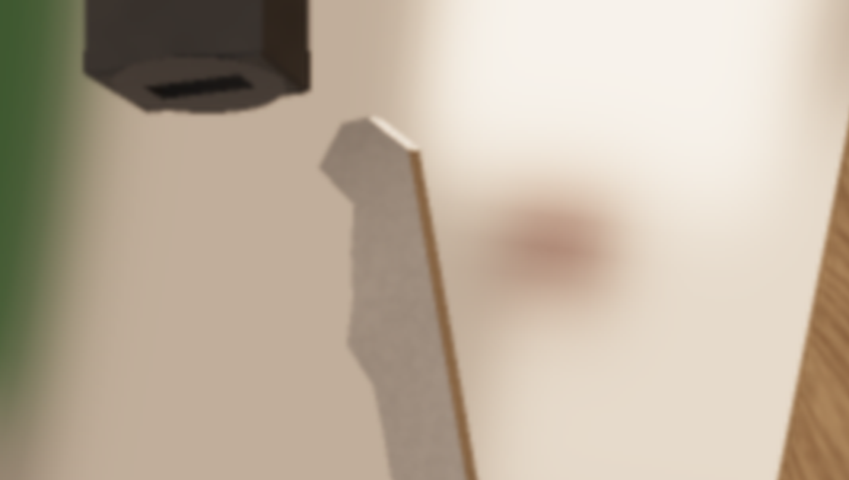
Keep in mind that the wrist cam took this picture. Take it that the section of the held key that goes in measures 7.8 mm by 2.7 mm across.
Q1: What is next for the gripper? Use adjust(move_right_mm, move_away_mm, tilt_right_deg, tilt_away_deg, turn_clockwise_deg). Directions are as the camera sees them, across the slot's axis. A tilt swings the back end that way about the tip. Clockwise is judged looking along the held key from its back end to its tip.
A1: adjust(-12.7, 4.0, -9, -6, 5)

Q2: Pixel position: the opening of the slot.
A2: (200, 86)

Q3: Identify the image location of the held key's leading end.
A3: (361, 122)

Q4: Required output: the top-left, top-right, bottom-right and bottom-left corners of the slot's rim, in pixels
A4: (143, 86), (239, 73), (256, 87), (162, 99)

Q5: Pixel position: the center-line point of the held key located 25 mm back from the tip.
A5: (416, 438)

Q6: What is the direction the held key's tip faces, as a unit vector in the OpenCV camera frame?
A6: [-0.17, -0.98, 0.06]

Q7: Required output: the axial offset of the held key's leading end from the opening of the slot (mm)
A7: 4.1 mm

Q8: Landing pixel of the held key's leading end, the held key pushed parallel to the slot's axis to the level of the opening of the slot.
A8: (360, 72)

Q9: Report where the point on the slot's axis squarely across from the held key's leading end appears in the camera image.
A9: (199, 135)
